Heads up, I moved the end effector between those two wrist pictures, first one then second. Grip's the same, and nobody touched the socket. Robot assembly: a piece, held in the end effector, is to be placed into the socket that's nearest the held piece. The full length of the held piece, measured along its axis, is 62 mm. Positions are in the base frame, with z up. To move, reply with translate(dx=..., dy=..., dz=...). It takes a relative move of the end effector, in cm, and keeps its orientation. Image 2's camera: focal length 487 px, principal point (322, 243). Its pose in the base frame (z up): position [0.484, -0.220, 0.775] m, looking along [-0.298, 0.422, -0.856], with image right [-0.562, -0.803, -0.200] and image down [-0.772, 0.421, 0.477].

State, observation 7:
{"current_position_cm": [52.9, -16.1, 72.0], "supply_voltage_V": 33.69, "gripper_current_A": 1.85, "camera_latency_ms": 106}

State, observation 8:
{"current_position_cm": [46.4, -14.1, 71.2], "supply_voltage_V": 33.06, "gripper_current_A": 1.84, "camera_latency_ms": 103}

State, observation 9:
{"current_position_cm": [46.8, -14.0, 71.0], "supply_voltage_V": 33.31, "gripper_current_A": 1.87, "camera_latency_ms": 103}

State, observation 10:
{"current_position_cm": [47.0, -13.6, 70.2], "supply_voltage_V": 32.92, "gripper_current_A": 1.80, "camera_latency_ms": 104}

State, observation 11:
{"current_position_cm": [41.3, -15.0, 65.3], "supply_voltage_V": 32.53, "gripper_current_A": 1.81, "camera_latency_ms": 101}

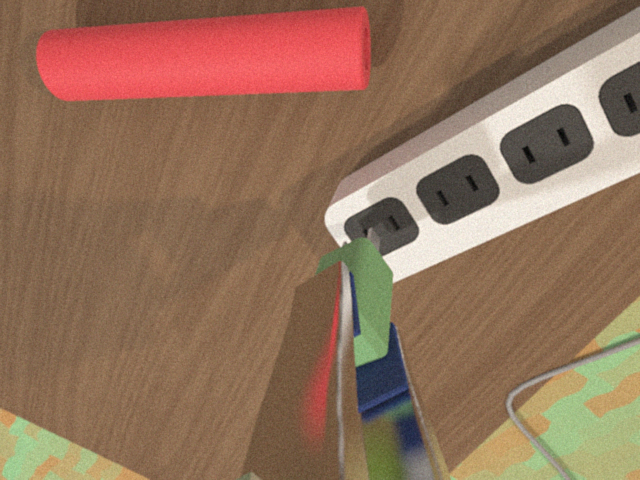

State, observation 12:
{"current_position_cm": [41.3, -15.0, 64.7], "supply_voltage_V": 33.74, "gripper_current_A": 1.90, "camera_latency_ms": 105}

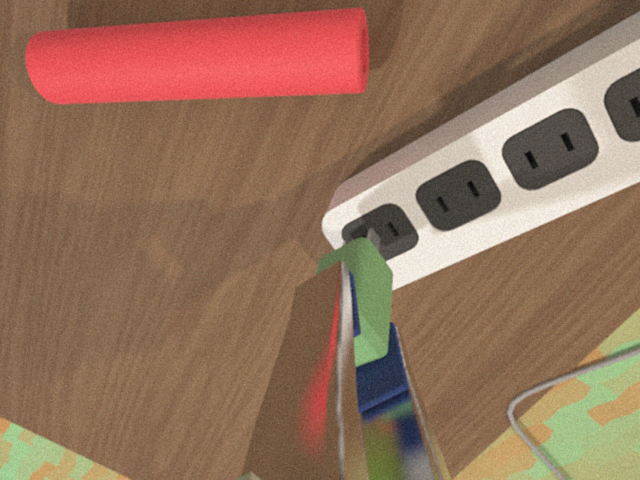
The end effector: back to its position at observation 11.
translate(dx=0.0, dy=0.0, dz=0.6)
